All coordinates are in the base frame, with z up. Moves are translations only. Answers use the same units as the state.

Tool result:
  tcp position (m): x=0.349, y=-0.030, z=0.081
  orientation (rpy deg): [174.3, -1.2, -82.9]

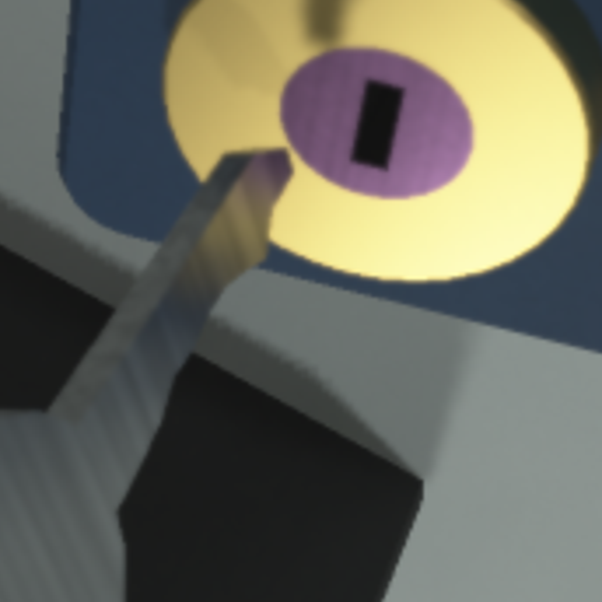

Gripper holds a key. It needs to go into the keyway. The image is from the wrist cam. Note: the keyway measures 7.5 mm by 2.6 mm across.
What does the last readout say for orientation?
[174.3, -1.2, -82.9]
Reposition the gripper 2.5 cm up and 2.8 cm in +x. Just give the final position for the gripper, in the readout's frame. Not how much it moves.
x=0.377, y=-0.030, z=0.106
